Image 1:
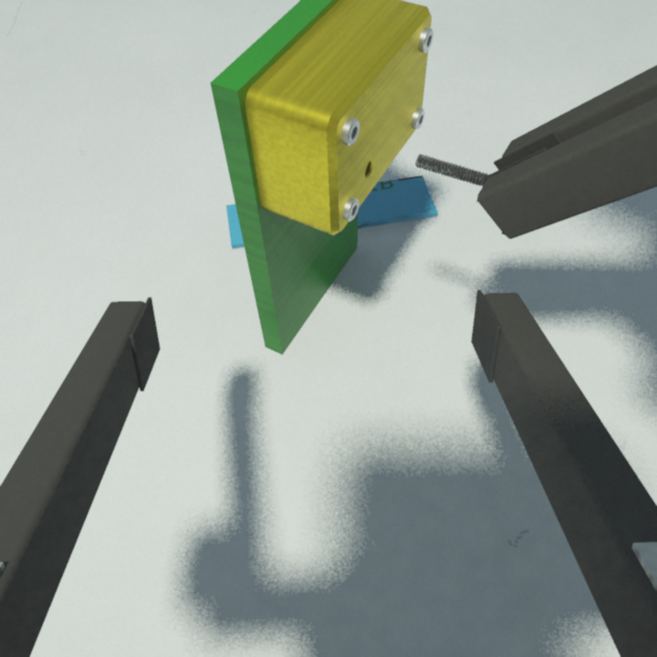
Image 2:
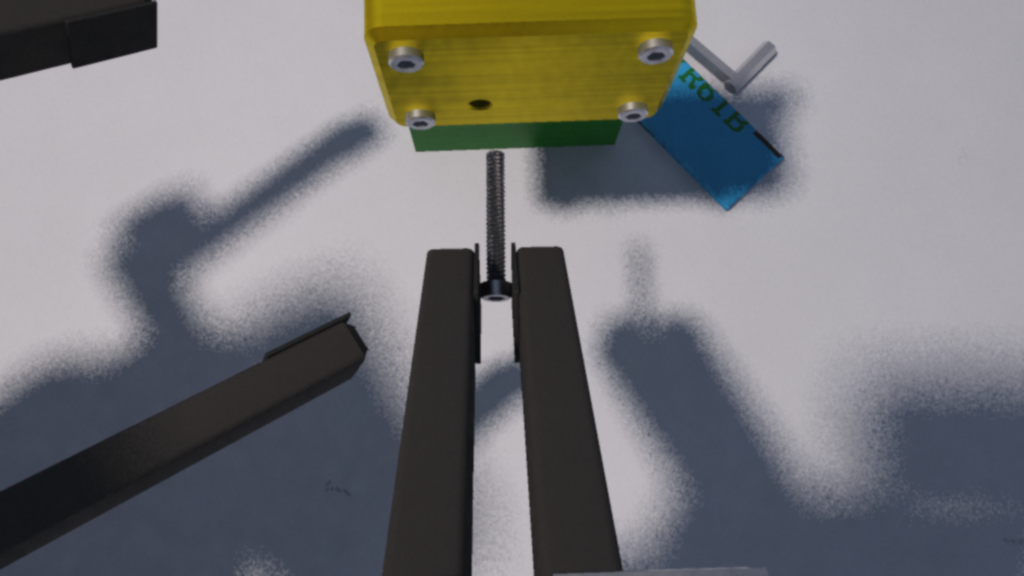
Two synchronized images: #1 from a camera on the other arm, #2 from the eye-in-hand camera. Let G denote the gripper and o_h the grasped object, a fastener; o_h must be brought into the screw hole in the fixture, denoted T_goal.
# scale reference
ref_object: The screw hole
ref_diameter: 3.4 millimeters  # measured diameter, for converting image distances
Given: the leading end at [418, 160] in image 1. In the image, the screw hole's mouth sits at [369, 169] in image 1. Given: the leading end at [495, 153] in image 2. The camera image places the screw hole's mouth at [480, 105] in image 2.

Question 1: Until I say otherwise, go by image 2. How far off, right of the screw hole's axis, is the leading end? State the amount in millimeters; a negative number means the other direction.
2
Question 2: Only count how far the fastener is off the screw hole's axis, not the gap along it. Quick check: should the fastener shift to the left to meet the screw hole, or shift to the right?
It should shift to the left.
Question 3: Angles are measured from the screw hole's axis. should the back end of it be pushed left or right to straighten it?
right
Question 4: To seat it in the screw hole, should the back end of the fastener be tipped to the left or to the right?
right
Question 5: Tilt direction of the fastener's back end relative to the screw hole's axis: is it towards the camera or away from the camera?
Towards
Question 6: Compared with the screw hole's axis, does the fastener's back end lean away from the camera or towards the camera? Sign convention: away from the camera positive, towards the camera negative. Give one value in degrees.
-3
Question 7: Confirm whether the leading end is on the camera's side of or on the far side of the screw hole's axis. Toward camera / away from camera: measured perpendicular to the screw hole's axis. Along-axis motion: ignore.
Camera's side
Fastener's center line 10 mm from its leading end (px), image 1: [462, 173]
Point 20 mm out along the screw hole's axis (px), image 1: [454, 197]
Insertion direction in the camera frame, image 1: [-0.88, -0.38, 0.30]
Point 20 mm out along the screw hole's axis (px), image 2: [484, 224]
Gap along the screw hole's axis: 10 mm
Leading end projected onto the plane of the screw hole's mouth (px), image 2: [492, 91]
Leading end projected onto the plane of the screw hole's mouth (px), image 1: [374, 146]
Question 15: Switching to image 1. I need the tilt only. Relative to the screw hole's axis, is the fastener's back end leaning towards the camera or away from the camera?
Towards
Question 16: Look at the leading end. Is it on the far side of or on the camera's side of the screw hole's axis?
Camera's side
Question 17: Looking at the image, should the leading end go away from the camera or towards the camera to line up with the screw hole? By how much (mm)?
Away, 2 mm
